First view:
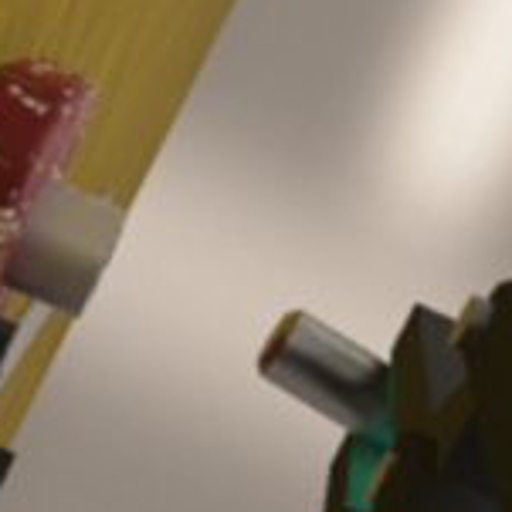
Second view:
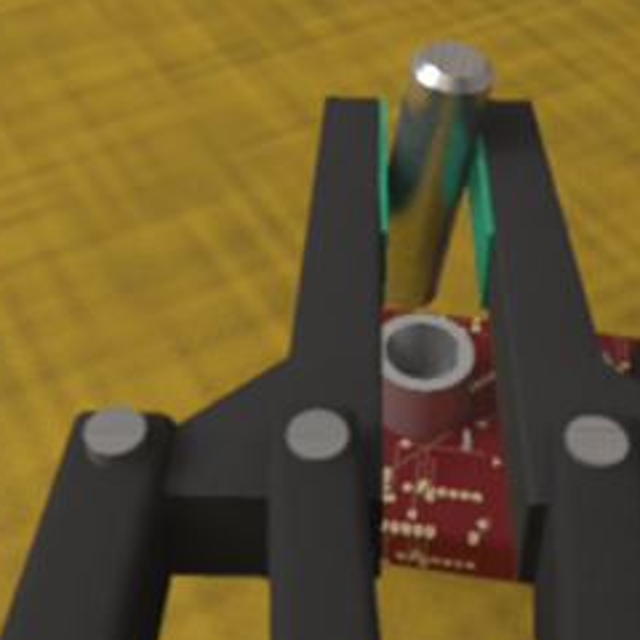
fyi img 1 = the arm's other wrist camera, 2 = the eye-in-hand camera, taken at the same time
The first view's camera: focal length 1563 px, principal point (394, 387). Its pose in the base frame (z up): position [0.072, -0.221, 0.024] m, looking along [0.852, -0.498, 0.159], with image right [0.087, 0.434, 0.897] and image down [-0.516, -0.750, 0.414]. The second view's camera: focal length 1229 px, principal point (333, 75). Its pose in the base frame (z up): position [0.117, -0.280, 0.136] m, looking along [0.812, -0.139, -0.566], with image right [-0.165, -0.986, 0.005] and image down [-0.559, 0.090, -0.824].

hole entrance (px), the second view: (422, 350)
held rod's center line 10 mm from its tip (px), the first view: (350, 386)
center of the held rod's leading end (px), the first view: (272, 337)
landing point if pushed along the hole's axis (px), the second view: (394, 403)
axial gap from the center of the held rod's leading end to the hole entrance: 19.3 mm
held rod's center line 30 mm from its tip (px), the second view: (450, 76)
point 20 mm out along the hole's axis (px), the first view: (269, 342)
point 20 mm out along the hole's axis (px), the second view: (430, 233)
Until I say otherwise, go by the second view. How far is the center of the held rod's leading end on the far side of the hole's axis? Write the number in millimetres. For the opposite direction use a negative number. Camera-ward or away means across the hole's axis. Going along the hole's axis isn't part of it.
-9.0
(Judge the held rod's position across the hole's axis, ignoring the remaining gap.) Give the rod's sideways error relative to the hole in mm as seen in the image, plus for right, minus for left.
-3.2 mm
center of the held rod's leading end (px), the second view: (399, 289)
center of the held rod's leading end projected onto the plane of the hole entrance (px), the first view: (103, 260)
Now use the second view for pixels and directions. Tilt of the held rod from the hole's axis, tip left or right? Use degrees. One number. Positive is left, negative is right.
+7.7
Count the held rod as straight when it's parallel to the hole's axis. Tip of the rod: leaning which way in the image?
Left
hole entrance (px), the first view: (104, 266)
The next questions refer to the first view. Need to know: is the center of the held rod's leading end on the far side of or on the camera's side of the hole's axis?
camera's side
